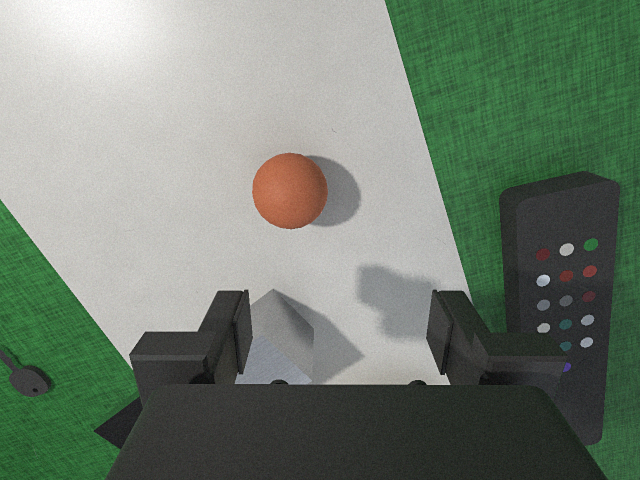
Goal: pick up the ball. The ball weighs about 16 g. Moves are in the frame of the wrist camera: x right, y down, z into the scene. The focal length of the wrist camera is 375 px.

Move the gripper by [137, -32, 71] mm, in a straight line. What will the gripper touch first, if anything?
The remote

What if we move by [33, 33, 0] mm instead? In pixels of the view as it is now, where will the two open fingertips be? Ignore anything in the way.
[338, 400] and [516, 401]
